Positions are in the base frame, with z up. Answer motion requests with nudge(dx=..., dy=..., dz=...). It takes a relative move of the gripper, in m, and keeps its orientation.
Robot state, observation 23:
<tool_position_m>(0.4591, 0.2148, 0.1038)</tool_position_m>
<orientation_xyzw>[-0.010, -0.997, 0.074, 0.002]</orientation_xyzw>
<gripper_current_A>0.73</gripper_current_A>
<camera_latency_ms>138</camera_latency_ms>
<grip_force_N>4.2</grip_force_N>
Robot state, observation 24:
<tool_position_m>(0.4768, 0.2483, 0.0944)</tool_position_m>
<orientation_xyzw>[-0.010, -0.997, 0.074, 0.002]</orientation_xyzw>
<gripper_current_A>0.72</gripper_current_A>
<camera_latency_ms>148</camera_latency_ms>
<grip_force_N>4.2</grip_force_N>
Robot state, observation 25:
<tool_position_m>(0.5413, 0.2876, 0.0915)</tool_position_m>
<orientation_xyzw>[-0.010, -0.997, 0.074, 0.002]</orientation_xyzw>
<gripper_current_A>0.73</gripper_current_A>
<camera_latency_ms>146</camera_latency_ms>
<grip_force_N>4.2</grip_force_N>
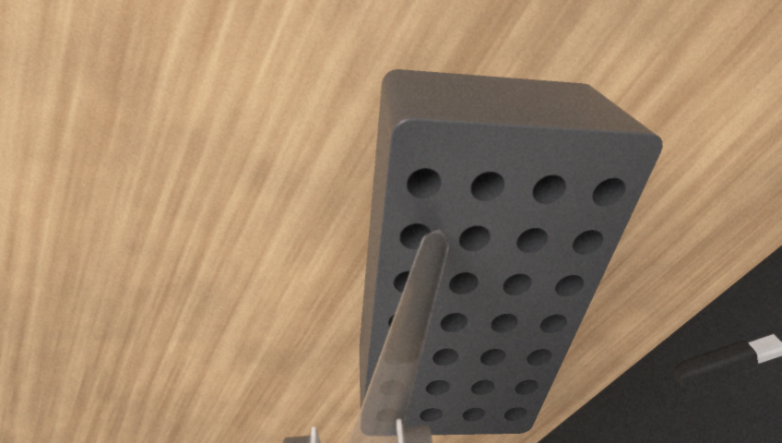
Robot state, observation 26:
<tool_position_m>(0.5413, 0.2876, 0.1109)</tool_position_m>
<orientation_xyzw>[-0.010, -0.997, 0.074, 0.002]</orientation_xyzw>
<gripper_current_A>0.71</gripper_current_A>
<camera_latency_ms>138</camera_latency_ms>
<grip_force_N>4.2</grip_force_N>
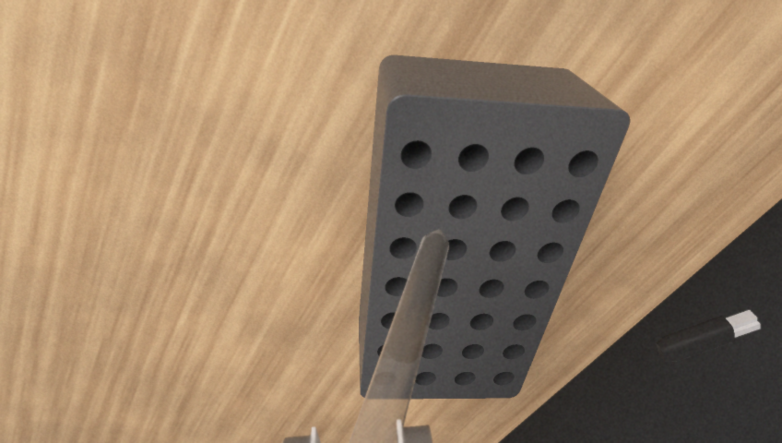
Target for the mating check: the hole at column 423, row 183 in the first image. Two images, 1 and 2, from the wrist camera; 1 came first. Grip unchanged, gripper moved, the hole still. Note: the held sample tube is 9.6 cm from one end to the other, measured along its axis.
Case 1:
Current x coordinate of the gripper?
0.5413 m
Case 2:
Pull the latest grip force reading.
4.2 N
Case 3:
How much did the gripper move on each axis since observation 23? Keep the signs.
(0.0822, 0.0728, 0.0071)
